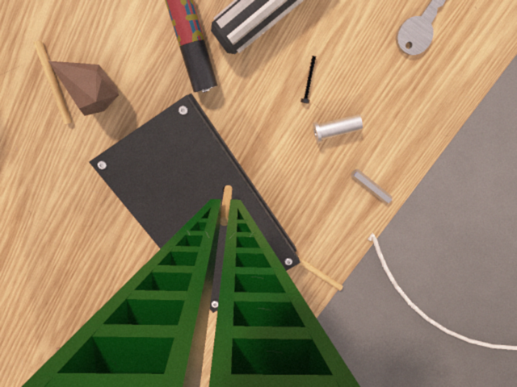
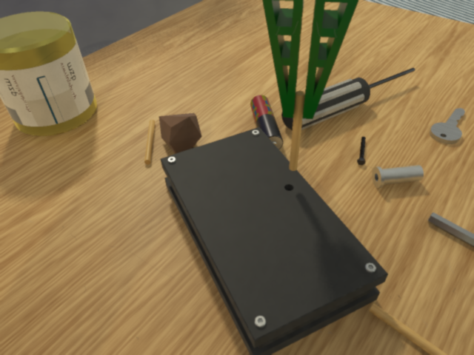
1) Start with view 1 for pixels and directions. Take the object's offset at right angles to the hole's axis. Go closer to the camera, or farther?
Farther.
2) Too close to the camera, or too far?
Too close.
